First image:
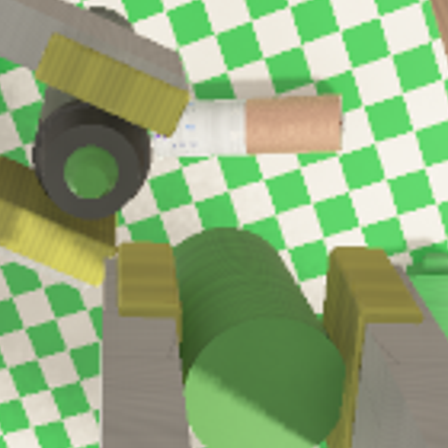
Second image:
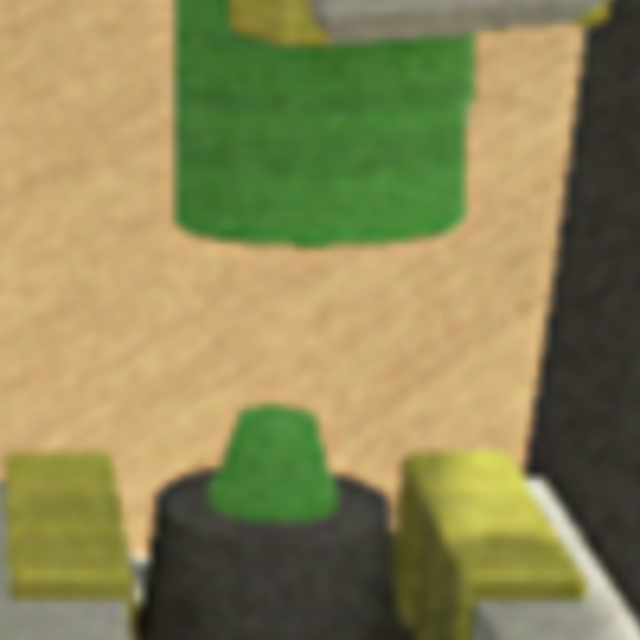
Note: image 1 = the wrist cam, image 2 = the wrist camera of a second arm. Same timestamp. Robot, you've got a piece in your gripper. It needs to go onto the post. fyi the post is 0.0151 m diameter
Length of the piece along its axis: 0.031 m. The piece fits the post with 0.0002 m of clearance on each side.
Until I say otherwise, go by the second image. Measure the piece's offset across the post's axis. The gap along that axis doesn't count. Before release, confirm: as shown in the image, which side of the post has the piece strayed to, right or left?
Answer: Right

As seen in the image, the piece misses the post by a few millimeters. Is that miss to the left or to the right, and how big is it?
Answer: To the right, 2 mm

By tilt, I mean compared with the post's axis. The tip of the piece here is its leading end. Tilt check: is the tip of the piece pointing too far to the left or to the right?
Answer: right

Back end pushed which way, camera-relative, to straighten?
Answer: Toward the camera.

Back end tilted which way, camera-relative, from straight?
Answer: Away from the camera.

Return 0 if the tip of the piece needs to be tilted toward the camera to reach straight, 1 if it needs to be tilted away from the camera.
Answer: 1

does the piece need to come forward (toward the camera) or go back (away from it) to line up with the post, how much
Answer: forward, 22 mm

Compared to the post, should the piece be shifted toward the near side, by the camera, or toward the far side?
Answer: Toward the near side, 22 mm.
